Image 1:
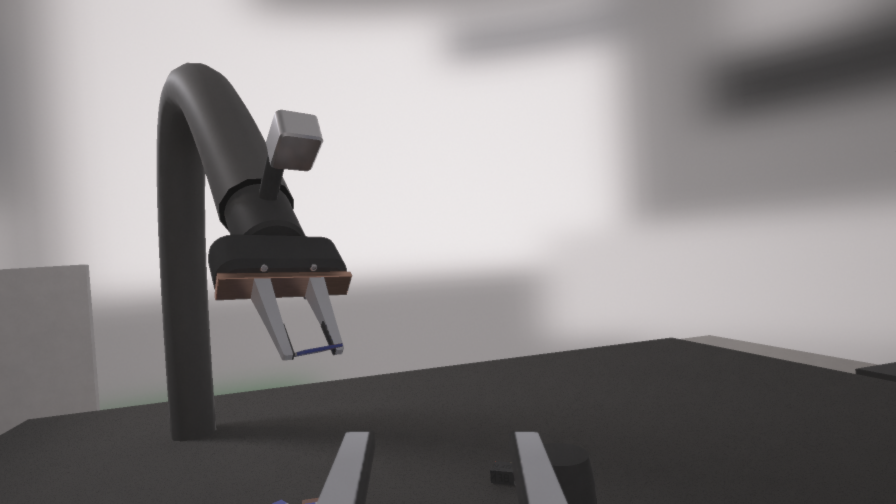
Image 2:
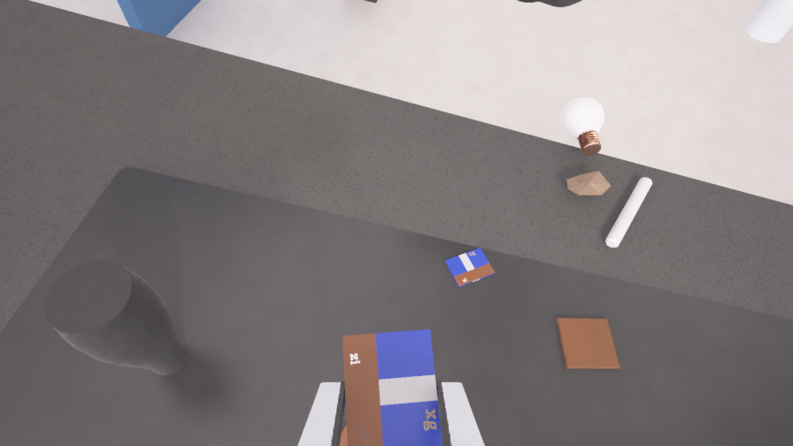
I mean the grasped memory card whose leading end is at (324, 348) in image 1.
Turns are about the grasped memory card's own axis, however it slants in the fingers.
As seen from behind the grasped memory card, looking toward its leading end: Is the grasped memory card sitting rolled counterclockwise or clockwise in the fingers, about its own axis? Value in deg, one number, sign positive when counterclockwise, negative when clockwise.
-4
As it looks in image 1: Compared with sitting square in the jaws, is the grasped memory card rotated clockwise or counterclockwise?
Counterclockwise
